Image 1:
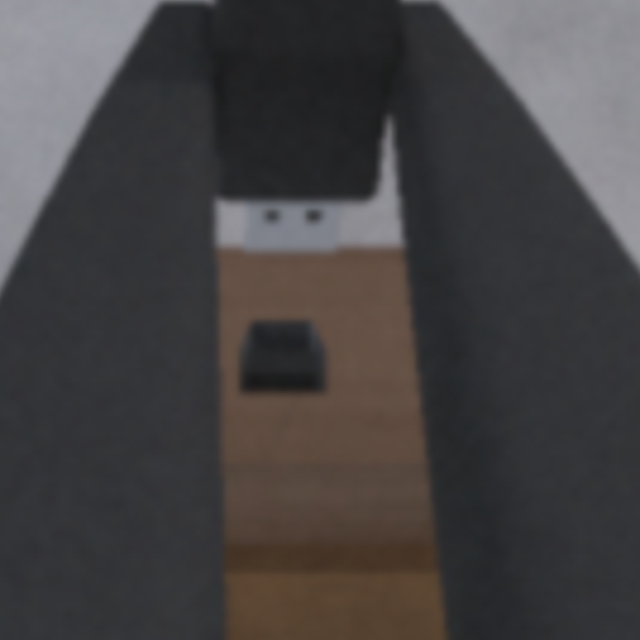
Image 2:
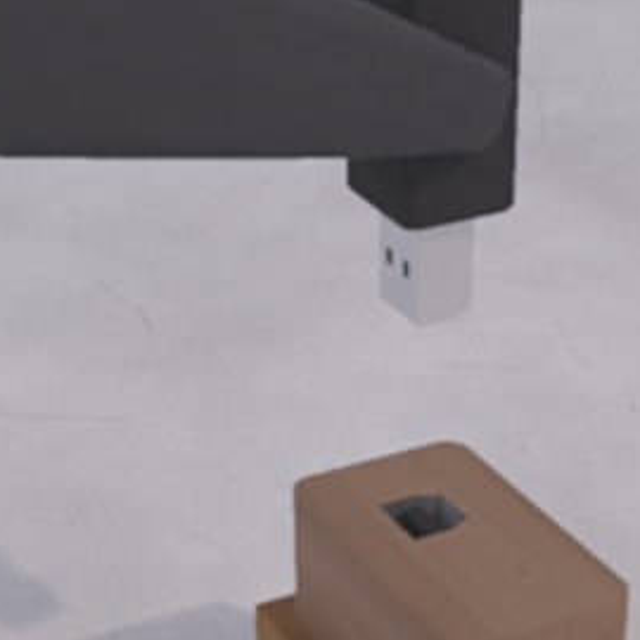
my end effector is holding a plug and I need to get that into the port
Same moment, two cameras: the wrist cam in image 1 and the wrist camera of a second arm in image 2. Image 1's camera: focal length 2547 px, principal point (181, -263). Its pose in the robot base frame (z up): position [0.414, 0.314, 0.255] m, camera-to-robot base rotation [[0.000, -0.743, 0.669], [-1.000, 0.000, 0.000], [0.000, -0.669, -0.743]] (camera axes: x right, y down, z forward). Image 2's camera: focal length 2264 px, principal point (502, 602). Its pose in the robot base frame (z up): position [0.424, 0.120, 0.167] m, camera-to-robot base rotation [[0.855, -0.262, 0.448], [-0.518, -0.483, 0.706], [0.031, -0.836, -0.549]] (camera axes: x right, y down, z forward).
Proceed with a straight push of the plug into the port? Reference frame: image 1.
Yes. It's lined up and straight, so push it straight in.

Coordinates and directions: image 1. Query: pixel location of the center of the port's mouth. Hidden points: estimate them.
(282, 356)

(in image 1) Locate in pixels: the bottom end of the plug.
(289, 215)

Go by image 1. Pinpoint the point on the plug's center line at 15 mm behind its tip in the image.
(295, 118)

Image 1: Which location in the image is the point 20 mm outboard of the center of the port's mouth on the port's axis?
(289, 246)

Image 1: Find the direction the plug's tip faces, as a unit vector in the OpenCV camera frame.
[0.00, 0.67, 0.74]

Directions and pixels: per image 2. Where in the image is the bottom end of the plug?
(428, 306)

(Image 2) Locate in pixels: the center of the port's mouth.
(425, 514)

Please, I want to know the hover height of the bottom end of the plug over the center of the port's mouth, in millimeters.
25.2

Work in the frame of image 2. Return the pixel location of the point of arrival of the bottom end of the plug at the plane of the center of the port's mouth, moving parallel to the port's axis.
(425, 513)

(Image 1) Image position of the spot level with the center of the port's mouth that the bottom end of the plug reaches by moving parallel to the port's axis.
(281, 357)
